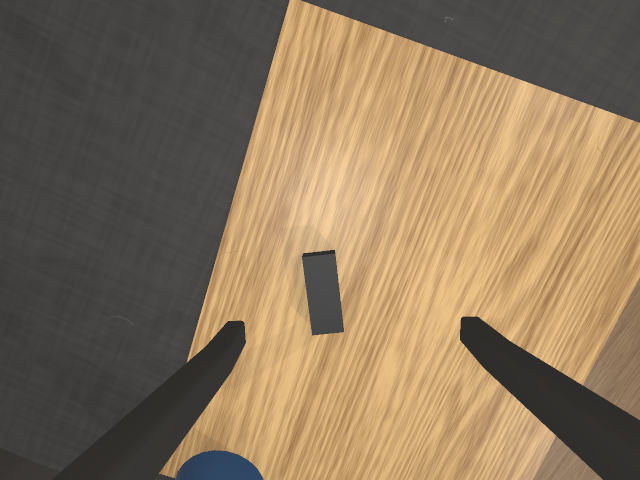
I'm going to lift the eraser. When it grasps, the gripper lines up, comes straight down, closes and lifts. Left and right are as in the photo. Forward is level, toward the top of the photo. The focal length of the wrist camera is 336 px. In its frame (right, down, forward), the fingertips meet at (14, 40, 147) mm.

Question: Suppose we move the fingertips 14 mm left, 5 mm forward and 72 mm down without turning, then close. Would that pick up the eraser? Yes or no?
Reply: Yes

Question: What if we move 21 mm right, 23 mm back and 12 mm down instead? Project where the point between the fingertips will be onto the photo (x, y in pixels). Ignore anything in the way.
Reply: (392, 365)

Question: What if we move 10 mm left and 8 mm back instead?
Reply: (328, 347)
